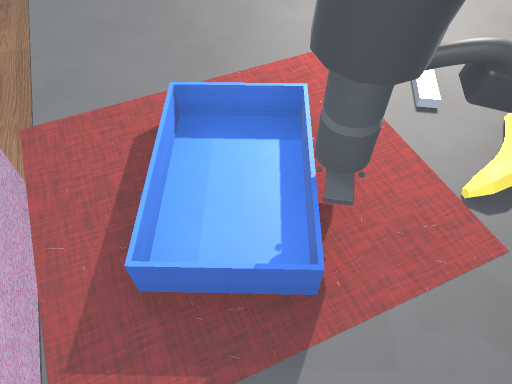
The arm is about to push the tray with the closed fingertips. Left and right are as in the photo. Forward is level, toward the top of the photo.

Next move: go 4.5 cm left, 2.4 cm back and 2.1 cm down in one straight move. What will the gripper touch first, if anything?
The tray
